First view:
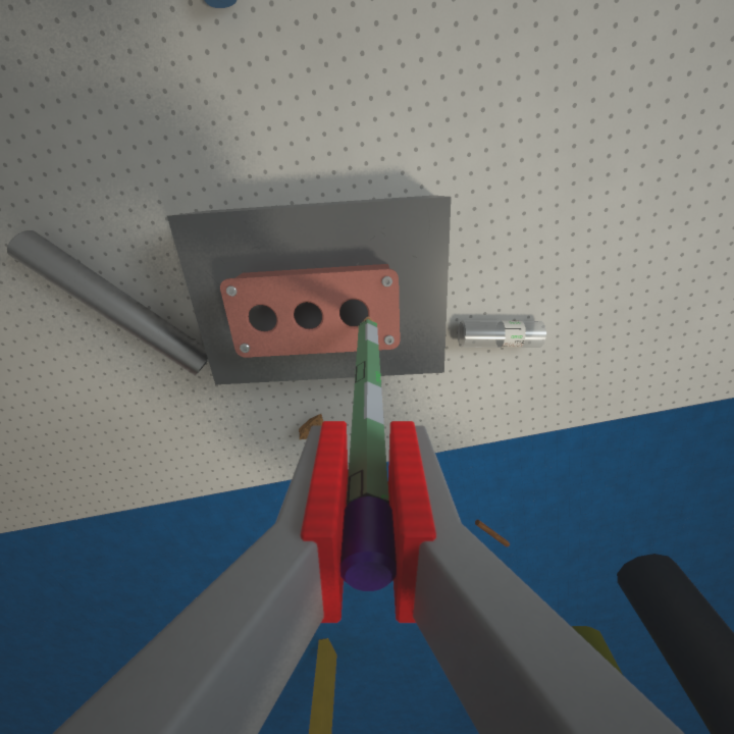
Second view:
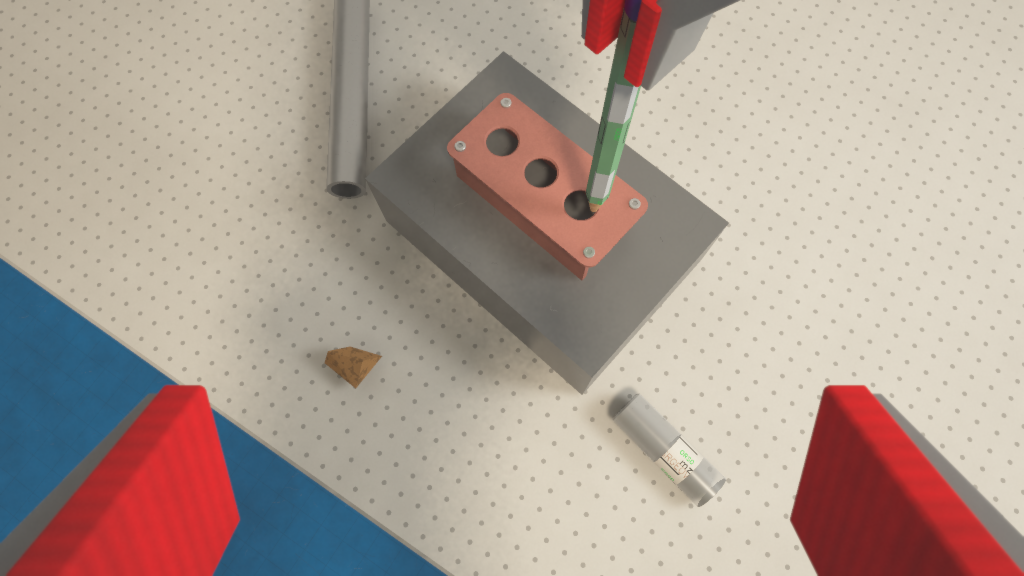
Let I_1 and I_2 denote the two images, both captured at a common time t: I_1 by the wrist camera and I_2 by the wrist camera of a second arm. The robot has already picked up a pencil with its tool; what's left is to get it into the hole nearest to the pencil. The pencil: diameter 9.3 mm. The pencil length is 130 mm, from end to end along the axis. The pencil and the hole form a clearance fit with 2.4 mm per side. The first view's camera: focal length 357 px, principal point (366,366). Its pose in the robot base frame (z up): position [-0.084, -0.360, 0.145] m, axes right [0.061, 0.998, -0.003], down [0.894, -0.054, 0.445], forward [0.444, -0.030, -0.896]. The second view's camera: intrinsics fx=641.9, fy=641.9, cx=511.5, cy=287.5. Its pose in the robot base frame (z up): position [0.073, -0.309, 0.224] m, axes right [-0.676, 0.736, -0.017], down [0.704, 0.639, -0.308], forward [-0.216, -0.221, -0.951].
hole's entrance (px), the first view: (353,313)
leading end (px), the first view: (368,316)
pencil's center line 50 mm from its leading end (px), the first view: (368,360)
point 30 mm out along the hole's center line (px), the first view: (350,336)
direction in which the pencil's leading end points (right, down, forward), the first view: [0.00, -0.44, 0.90]
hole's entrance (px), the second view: (580,203)
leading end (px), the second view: (592,213)
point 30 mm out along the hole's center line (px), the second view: (587,169)
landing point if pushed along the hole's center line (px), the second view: (592,215)
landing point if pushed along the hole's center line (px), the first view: (368,315)
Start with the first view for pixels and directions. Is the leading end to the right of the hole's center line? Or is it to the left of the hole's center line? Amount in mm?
right, 7.2 mm
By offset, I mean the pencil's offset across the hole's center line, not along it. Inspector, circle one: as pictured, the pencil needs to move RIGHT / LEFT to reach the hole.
Left
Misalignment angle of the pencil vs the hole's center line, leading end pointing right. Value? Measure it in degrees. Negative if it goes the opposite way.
0
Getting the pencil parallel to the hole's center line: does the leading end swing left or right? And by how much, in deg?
0°
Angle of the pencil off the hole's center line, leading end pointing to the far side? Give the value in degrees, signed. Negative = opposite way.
0
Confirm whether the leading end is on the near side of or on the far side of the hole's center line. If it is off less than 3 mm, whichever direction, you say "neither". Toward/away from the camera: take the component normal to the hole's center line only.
neither
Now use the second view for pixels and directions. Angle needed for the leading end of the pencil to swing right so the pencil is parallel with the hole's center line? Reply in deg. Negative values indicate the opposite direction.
0
